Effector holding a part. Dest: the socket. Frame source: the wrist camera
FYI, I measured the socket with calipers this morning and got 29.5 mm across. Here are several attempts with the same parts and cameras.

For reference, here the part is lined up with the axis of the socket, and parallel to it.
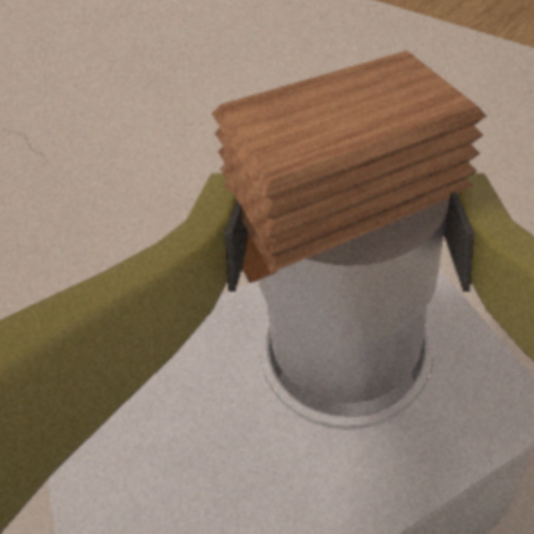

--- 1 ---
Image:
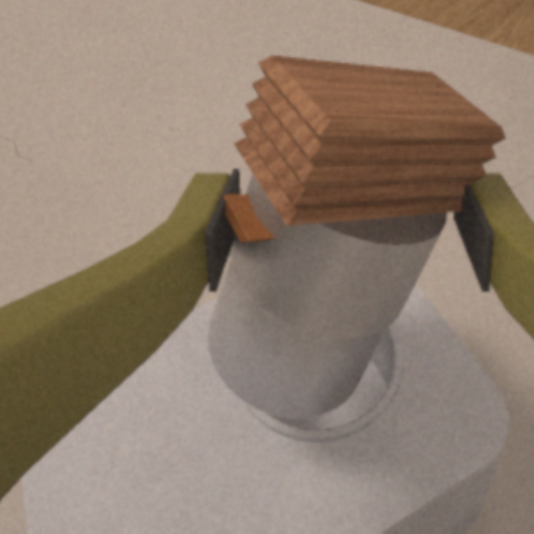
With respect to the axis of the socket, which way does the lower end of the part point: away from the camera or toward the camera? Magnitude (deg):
Toward, 9.5°
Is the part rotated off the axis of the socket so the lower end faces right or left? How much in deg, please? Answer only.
Left, 20.2°
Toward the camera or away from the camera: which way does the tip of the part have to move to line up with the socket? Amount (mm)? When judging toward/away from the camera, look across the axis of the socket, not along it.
Away, 4.6 mm
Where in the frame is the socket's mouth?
(318, 350)
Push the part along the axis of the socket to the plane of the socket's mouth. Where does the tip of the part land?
(287, 376)
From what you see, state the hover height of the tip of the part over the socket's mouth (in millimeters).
8.7 mm

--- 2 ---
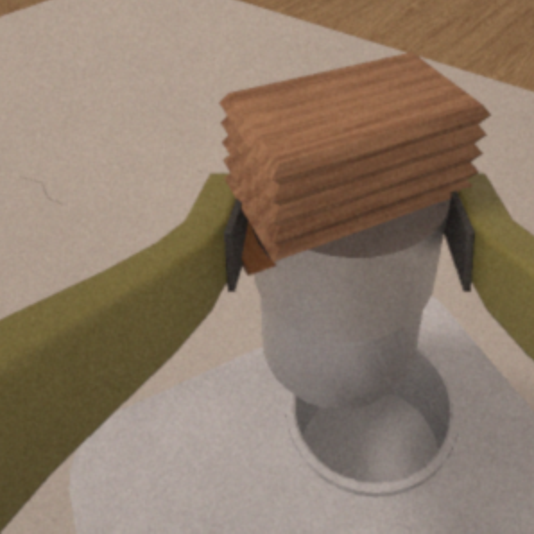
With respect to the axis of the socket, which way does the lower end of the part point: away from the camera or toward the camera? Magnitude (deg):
Toward, 0.1°
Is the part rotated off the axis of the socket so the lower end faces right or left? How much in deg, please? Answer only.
Left, 2.5°
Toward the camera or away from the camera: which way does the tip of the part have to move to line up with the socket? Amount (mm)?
Toward, 3.9 mm
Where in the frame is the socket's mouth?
(372, 399)
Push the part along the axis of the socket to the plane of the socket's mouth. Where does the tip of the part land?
(339, 379)
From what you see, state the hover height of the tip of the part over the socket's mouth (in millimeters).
12.1 mm

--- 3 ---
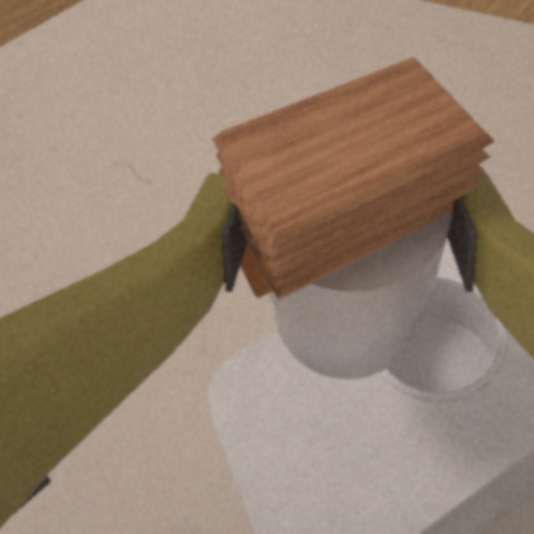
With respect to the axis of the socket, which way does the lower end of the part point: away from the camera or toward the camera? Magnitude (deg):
Away, 8.2°
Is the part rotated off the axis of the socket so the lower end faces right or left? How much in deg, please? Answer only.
Left, 7.6°
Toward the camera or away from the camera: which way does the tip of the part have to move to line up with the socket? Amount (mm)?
Away, 9.3 mm
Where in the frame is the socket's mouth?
(434, 329)
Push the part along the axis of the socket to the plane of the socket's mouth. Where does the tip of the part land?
(361, 376)
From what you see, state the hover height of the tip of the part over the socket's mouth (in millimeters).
27.4 mm

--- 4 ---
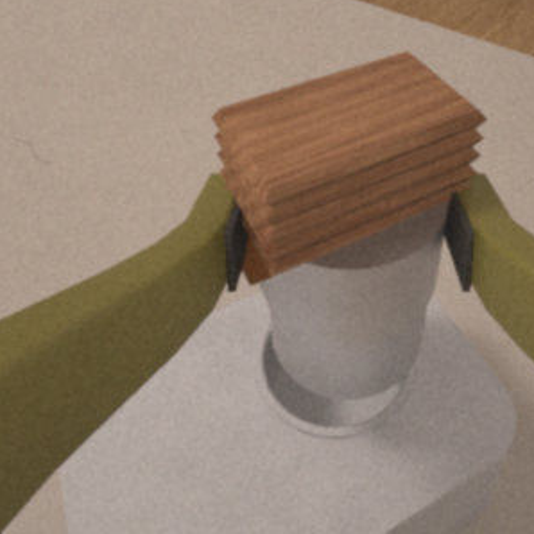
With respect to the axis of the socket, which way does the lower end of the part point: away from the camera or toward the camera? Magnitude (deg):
0.0°
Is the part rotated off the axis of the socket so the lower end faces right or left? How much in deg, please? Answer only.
0.0°
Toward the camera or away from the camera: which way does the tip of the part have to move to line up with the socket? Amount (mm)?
Away, 2.2 mm
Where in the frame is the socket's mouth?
(335, 351)
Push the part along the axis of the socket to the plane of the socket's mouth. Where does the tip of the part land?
(346, 362)
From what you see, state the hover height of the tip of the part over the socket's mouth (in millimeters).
11.3 mm

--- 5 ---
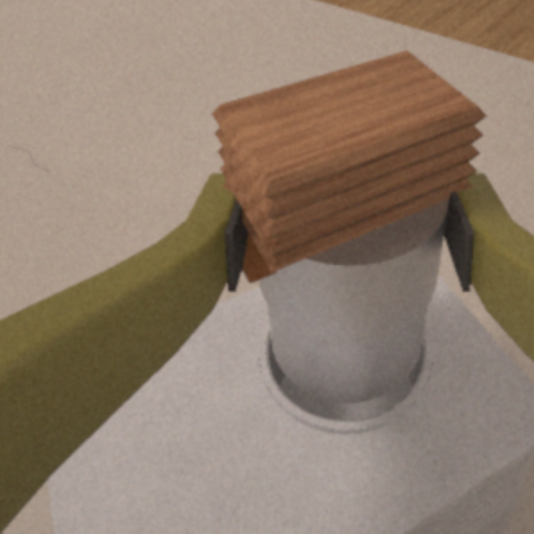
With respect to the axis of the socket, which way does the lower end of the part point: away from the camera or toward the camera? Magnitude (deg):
Away, 2.0°
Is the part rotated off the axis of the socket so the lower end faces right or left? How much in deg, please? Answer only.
Left, 0.6°
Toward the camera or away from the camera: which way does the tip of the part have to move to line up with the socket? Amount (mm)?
Toward, 0.2 mm
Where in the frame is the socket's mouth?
(345, 343)
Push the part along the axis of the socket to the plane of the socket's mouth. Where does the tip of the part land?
(346, 342)
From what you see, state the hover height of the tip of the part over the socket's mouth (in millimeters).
2.7 mm

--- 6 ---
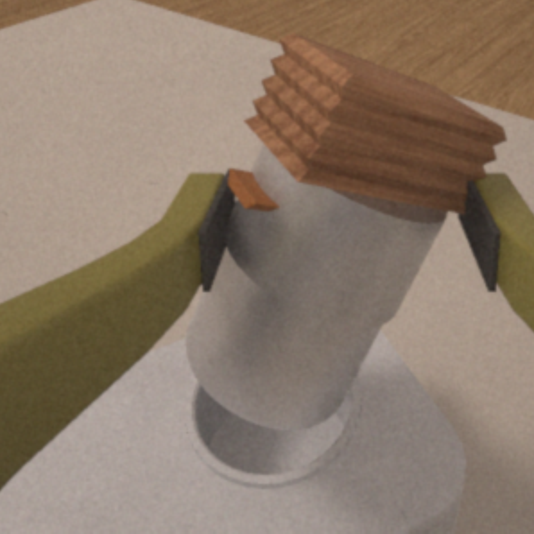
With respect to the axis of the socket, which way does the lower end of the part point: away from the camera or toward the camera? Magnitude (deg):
Toward, 12.4°
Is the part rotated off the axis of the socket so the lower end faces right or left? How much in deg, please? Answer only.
Left, 27.2°
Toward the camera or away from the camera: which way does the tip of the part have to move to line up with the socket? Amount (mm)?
Away, 6.0 mm
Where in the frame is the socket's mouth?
(274, 393)
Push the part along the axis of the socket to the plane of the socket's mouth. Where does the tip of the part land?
(269, 424)
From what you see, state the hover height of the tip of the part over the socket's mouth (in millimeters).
16.1 mm

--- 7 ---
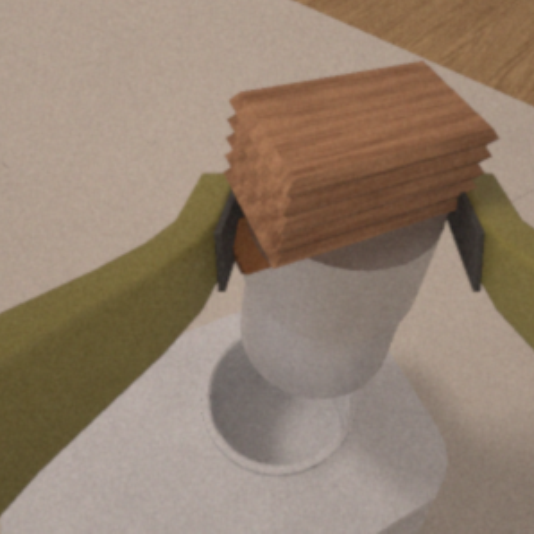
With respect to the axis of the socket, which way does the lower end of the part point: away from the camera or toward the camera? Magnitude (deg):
Toward, 0.7°
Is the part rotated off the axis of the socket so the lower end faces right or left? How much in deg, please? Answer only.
Left, 4.1°
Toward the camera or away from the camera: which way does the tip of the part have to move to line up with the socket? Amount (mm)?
Toward, 0.4 mm
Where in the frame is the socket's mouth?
(281, 388)
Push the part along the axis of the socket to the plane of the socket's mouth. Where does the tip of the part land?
(307, 388)
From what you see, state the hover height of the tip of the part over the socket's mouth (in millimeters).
22.6 mm
